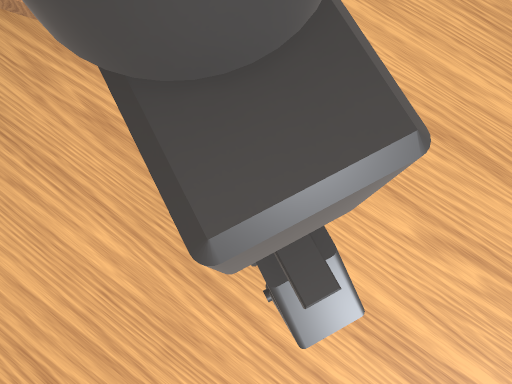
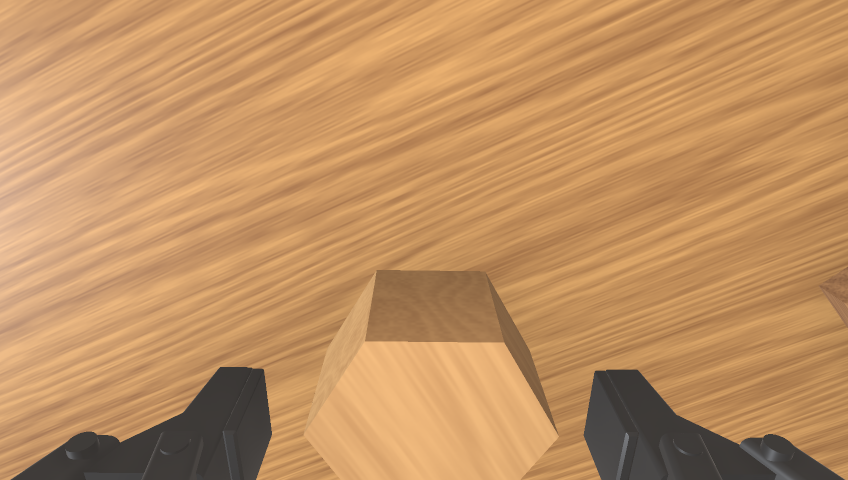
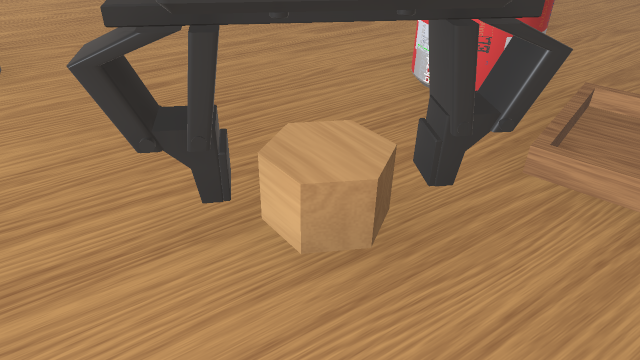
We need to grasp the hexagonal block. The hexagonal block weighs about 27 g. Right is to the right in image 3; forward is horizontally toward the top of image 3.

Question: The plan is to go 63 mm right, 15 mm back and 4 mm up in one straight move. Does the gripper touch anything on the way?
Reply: Yes.
